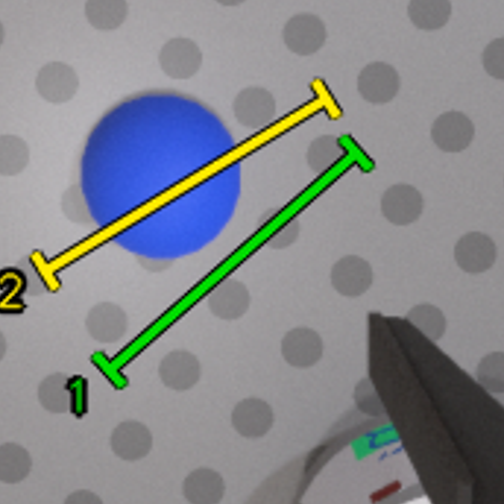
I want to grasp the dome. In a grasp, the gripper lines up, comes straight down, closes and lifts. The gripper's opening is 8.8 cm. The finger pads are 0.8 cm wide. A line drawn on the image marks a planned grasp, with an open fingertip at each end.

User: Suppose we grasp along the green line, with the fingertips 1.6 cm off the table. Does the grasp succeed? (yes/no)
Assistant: no
